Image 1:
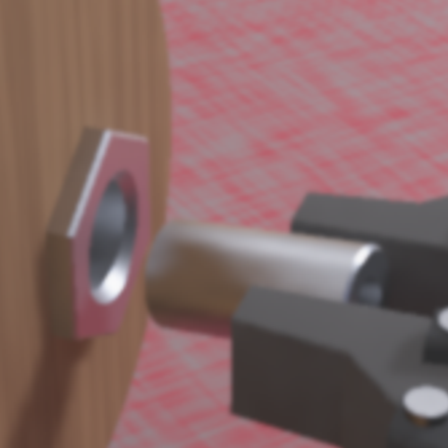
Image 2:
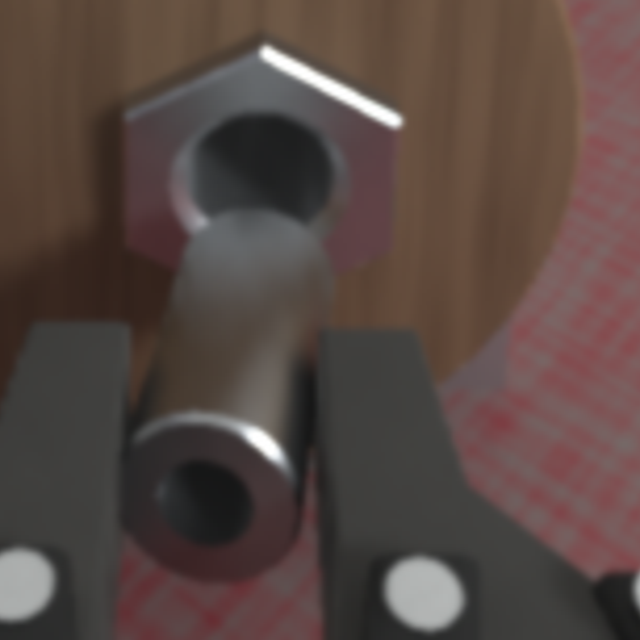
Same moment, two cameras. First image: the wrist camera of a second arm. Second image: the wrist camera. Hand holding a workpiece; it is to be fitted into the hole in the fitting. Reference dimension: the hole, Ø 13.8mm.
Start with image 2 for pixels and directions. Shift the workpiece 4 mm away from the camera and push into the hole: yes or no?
No. That move goes the wrong way. Tilt the workpiece's back end 8° right and 8° away from the camera, pivoting on its tip. Shift the workpiece 4 mm towards the camera. Then push it straight in.
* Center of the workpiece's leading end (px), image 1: (172, 273)
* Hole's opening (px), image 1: (114, 237)
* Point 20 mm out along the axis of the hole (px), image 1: (271, 265)
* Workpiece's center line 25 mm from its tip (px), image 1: (361, 303)
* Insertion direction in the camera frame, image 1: [-0.94, -0.20, 0.28]
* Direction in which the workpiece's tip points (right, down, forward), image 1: [-0.87, -0.18, 0.47]
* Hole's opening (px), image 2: (260, 187)
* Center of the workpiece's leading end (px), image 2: (257, 279)
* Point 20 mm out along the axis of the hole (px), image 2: (262, 358)
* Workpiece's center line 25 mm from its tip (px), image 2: (208, 494)
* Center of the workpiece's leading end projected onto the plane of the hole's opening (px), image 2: (256, 219)
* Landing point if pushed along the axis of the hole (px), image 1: (114, 262)
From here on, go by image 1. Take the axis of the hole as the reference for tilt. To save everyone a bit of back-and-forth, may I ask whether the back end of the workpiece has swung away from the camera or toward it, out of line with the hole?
Toward
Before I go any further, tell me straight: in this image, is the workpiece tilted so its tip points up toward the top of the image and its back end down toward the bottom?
No
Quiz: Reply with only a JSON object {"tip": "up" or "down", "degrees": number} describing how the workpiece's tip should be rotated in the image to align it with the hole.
{"tip": "up", "degrees": 2}
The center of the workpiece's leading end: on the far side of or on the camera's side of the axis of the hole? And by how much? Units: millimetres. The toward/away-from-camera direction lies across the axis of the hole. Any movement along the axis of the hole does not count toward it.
Far side, 2 mm
